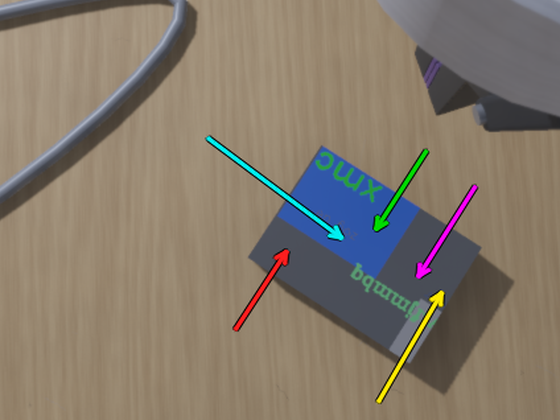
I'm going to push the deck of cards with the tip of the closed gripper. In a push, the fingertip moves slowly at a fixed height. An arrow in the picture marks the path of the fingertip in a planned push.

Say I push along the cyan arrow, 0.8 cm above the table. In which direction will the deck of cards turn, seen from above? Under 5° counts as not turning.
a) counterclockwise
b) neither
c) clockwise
b
